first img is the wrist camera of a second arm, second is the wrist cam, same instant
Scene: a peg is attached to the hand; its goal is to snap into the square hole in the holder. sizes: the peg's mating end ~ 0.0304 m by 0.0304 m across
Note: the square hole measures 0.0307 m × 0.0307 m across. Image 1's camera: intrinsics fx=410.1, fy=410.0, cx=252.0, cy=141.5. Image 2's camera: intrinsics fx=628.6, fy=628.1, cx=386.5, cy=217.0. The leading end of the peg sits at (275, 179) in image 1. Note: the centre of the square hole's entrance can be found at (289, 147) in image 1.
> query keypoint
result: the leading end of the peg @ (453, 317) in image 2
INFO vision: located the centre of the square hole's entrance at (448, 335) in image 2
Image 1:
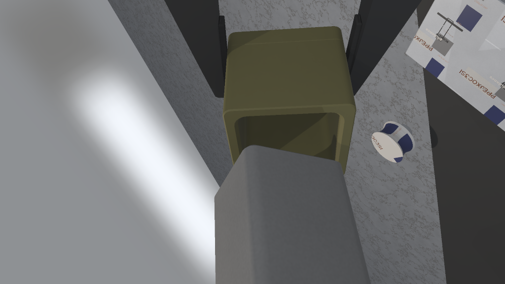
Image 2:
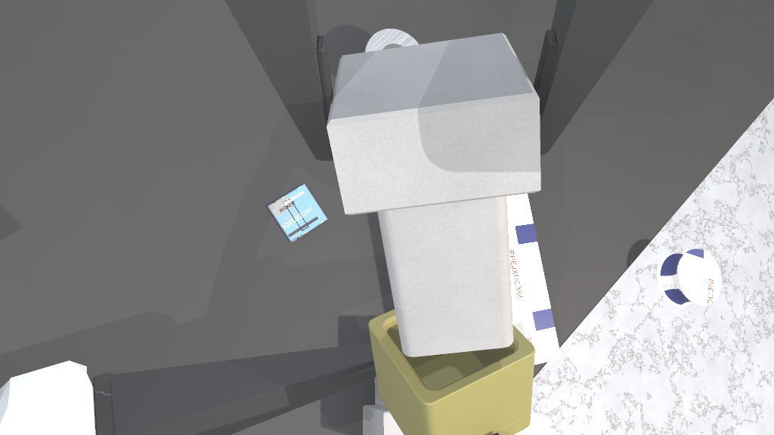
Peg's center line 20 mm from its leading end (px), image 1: (282, 241)
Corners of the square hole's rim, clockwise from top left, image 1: (236, 119), (342, 114), (334, 172), (246, 175)
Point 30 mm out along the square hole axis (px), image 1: (294, 235)
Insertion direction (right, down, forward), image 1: [0.01, -0.79, 0.61]
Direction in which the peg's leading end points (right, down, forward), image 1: [-0.07, -0.78, 0.62]
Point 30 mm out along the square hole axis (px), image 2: (444, 260)
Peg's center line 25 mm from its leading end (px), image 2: (445, 247)
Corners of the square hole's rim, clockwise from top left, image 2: (381, 323), (463, 287), (520, 347), (430, 391)
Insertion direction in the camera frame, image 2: [0.09, 0.80, 0.59]
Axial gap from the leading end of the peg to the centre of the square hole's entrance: 12.1 mm
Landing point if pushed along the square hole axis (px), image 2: (455, 346)
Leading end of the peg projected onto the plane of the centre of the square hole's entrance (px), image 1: (274, 147)

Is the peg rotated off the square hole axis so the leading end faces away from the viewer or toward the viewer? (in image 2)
Toward

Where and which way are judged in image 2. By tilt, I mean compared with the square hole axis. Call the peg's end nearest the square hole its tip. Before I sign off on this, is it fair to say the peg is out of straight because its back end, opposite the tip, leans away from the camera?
Yes

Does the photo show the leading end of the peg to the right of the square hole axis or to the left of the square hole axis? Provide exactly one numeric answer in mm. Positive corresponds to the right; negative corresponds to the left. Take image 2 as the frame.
+1.8

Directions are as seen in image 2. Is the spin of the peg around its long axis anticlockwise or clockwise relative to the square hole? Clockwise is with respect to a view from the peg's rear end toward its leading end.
Clockwise

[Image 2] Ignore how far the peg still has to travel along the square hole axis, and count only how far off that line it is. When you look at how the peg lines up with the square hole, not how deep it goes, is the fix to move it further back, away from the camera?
Yes

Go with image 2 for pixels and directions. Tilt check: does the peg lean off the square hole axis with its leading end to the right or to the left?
Right
